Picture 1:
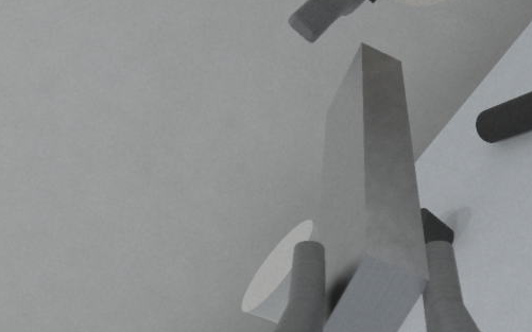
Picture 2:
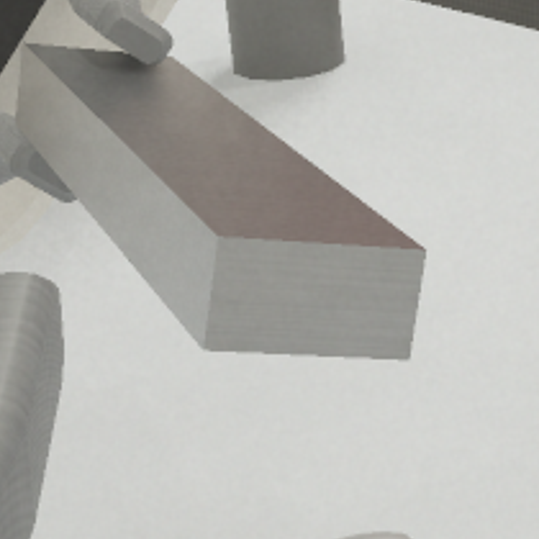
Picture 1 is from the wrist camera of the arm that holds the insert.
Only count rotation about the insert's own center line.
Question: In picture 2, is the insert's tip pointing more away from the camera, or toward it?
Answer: Toward
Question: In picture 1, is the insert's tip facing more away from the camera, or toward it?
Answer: Away
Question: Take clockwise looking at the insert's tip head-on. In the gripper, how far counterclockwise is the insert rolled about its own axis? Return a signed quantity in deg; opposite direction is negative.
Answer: 26.1
